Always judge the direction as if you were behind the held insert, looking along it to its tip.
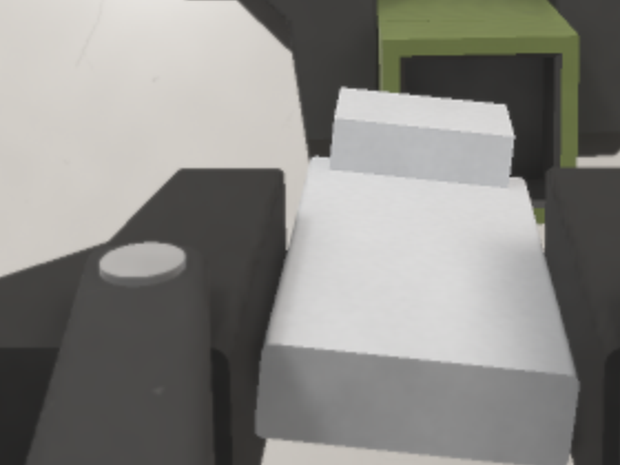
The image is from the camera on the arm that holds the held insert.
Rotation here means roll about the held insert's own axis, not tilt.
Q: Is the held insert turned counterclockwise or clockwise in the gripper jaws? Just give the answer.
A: clockwise
